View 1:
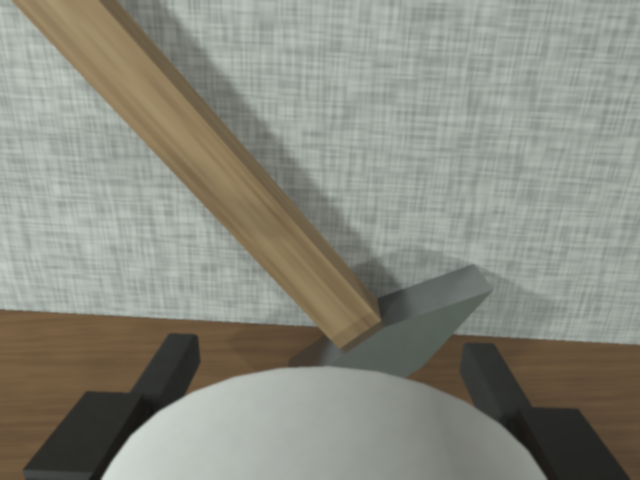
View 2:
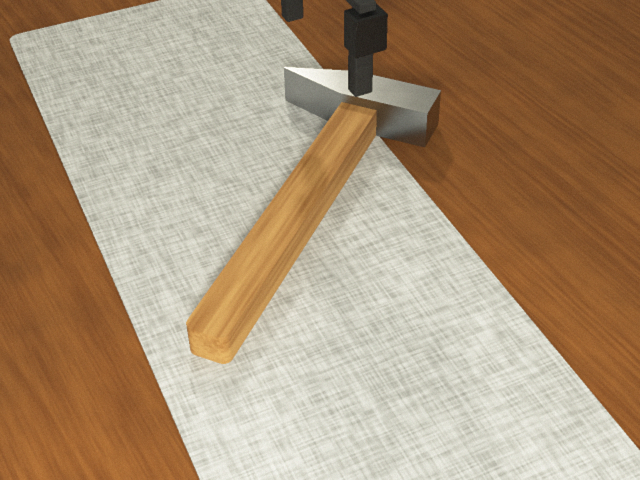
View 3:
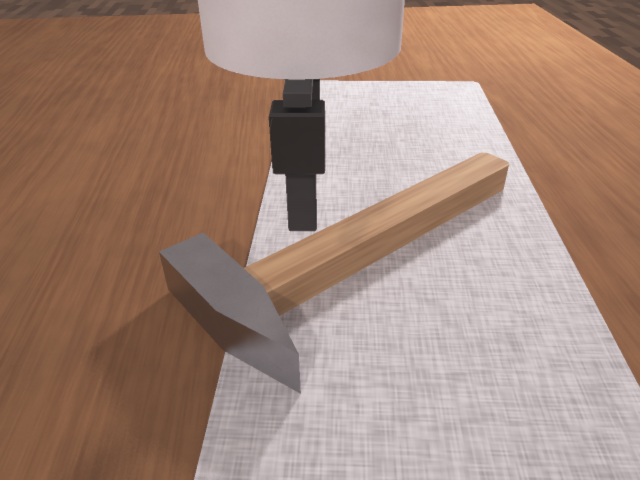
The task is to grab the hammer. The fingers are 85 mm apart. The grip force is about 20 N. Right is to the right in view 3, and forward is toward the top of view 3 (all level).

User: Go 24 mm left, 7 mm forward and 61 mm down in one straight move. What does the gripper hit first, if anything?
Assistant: The hammer
